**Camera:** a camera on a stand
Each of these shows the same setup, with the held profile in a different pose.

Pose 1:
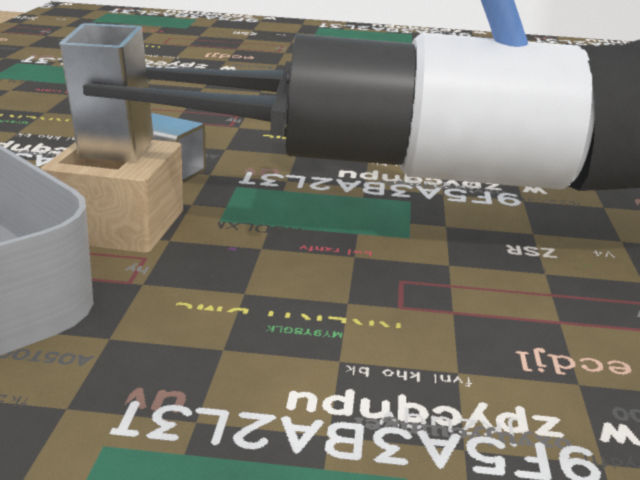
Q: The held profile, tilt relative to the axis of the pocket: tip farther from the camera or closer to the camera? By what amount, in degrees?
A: farther, 6°
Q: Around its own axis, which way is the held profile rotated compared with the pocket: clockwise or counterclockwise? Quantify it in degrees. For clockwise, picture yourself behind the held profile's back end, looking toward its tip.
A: counterclockwise, 2°
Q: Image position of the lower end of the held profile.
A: [116, 146]
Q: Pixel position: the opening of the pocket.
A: [100, 155]
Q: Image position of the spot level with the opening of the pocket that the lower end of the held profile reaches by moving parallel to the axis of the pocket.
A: [117, 151]

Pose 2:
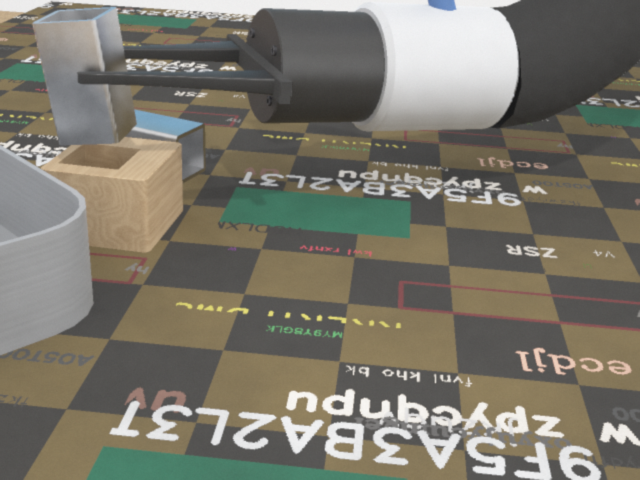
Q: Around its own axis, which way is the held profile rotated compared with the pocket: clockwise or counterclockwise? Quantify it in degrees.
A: counterclockwise, 3°
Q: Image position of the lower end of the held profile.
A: [99, 133]
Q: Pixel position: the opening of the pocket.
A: [100, 155]
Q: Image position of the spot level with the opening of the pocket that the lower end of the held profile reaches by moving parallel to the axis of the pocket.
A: [100, 155]

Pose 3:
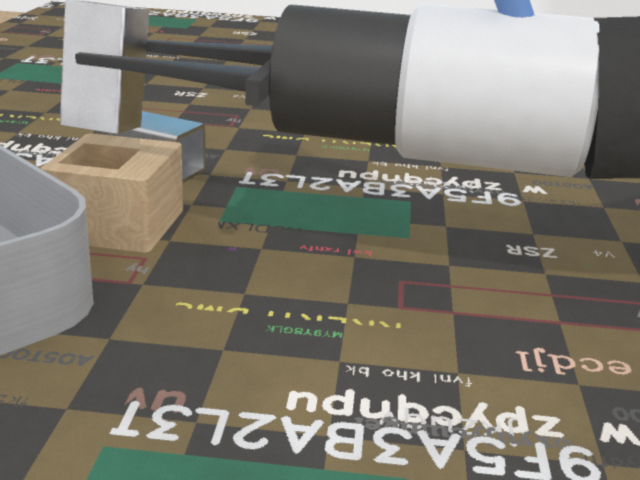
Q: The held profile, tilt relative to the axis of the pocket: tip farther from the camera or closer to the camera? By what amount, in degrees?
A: closer, 9°
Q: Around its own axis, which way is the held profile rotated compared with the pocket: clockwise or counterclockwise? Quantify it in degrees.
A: clockwise, 2°
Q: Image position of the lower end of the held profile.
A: [101, 125]
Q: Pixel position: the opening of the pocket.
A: [100, 155]
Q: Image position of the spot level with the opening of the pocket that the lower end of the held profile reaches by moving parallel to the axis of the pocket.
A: [103, 154]

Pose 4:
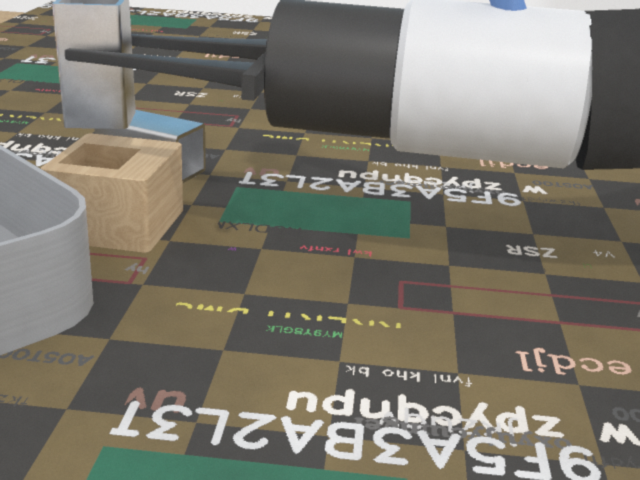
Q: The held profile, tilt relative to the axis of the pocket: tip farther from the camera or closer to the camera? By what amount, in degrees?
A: closer, 1°
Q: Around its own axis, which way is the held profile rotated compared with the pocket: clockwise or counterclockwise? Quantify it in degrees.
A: counterclockwise, 13°
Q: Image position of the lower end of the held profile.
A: [100, 119]
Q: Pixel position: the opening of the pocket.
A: [100, 155]
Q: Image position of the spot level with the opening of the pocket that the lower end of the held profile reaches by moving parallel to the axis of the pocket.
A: [103, 152]

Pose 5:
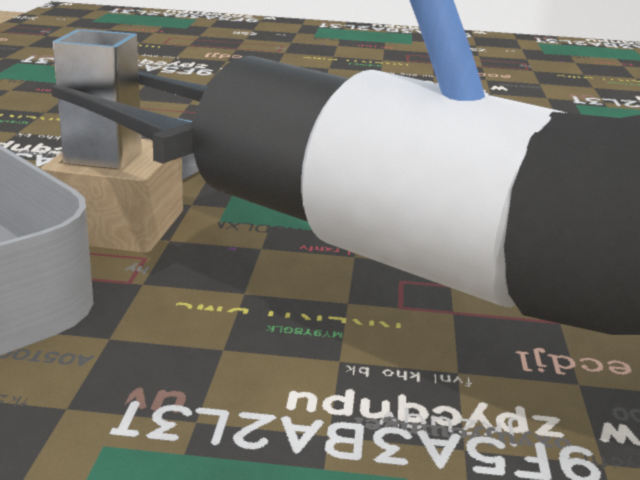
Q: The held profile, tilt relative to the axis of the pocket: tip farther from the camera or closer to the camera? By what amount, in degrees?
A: 0°
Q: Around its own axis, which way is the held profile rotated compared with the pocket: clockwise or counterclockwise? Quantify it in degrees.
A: counterclockwise, 2°
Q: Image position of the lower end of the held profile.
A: [103, 155]
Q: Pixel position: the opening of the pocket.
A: [100, 155]
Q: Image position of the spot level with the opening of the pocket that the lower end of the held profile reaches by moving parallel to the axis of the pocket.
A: [103, 158]

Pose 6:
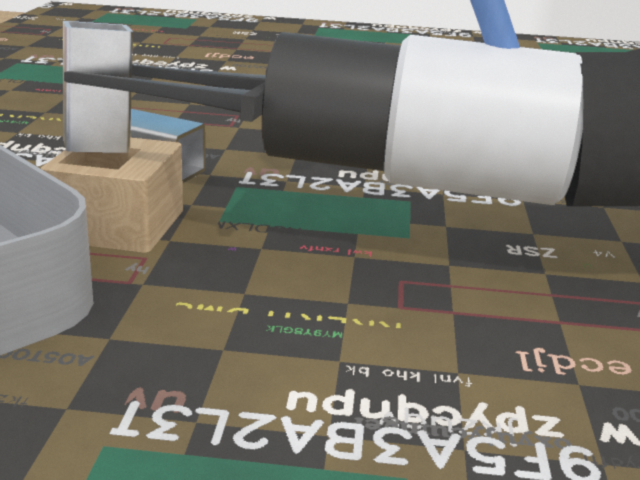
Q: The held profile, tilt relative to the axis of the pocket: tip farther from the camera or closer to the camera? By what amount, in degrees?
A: closer, 6°
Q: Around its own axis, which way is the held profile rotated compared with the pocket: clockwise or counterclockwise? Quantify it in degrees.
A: counterclockwise, 28°
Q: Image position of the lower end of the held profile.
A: [96, 144]
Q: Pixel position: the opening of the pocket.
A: [100, 155]
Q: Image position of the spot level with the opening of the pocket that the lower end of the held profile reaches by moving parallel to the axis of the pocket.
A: [96, 153]

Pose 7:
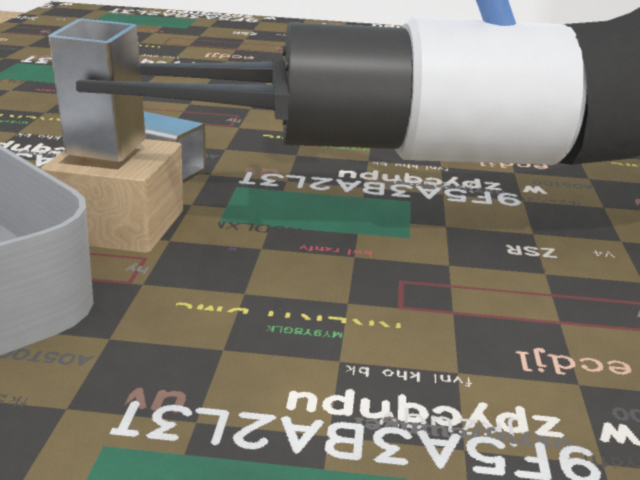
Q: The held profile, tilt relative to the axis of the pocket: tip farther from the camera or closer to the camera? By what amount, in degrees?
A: farther, 5°
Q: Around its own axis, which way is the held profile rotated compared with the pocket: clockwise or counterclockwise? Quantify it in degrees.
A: clockwise, 4°
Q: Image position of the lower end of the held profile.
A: [106, 145]
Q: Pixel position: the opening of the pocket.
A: [100, 155]
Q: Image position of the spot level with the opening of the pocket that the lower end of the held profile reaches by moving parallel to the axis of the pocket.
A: [107, 156]

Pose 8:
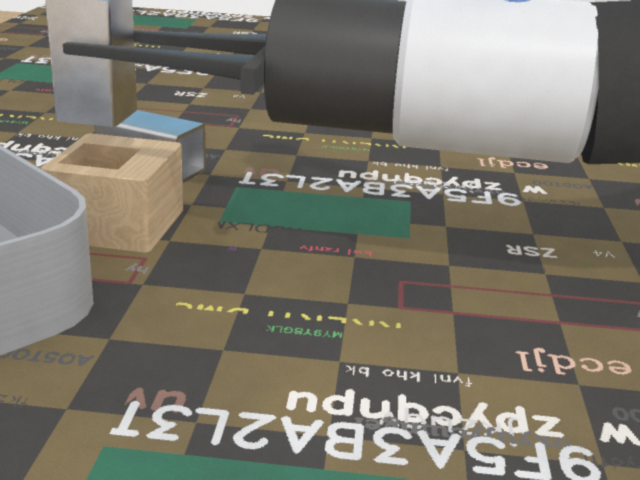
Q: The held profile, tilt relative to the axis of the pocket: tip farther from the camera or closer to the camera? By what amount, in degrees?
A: 0°
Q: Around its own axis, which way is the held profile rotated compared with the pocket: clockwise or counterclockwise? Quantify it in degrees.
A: 0°
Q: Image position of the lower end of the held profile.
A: [97, 114]
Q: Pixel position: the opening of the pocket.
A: [100, 155]
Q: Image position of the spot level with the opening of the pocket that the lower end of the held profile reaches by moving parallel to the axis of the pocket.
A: [100, 155]
